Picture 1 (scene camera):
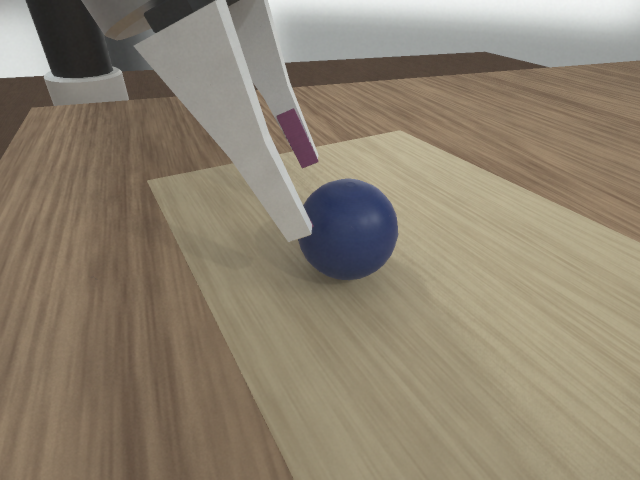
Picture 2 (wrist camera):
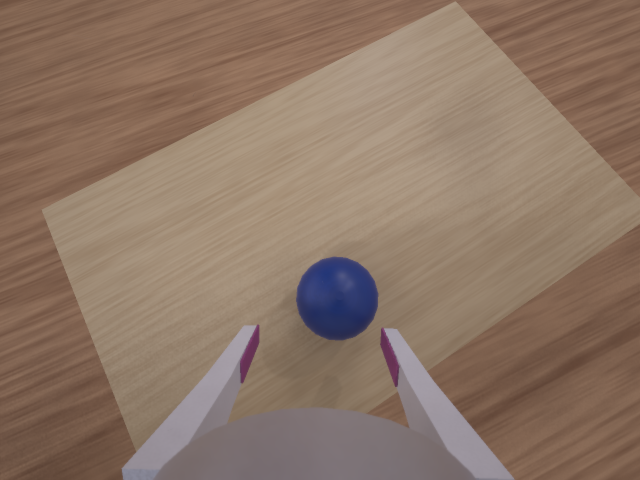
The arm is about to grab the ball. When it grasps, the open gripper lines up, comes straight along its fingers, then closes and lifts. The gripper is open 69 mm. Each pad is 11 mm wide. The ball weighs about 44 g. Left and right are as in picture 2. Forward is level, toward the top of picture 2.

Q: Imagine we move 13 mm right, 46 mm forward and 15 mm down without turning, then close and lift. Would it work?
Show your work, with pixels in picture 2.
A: Open fingertips: [288, 258] and [392, 260]
Their height above the table: 25 mm
Way in: clear.
The fingers overlap it by 31 mm from their tips.
They meet a corner or a slope.
That's too steep for friction to hold.
Answer: No.

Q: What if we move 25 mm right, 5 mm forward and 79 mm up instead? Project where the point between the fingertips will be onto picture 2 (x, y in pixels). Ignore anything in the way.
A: [403, 343]

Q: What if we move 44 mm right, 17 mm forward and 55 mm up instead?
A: [431, 302]
